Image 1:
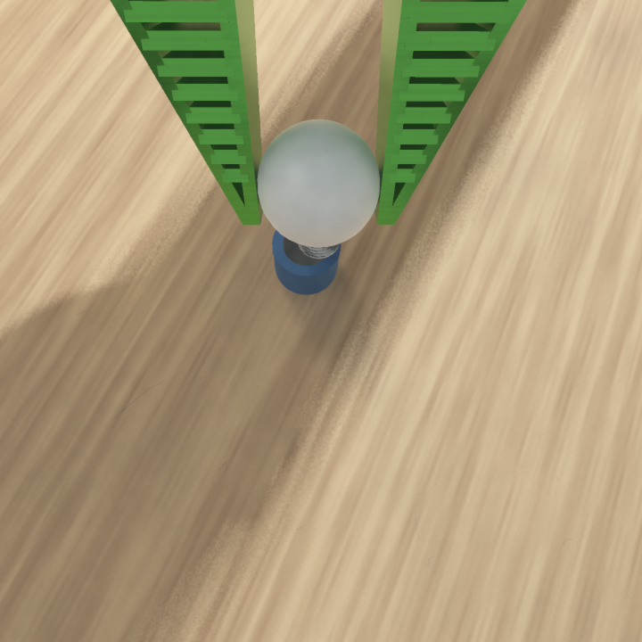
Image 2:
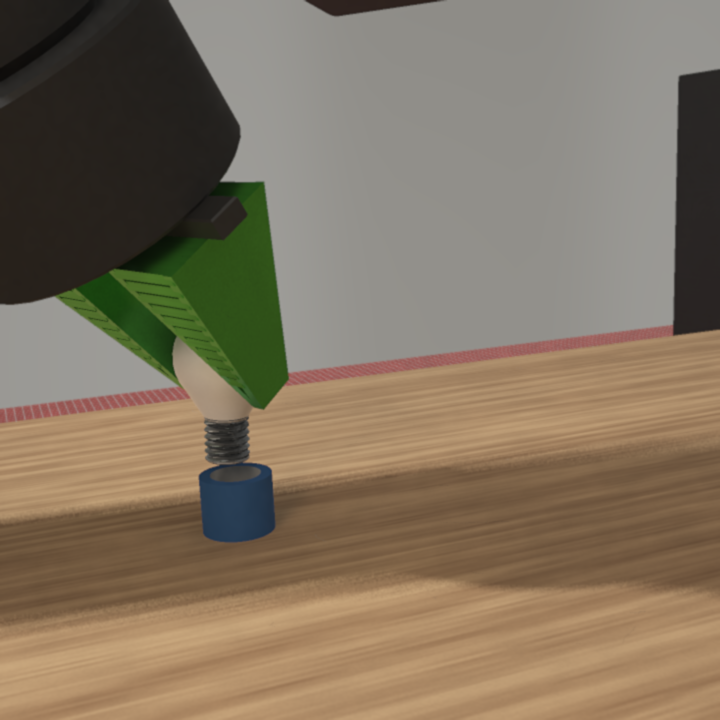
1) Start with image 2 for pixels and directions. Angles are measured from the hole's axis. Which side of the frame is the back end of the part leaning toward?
Right
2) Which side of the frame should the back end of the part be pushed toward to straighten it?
Left
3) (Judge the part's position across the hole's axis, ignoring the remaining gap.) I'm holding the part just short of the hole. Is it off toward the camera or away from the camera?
It's off away from the camera.
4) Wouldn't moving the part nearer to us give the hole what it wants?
Yes
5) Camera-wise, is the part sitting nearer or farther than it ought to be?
farther
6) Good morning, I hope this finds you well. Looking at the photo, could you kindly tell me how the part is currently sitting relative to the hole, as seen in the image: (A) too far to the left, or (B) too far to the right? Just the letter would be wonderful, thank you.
A
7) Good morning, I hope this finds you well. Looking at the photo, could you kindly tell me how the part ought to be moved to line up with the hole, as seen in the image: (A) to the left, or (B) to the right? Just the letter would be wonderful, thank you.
B
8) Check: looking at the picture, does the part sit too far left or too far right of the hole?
Too far left
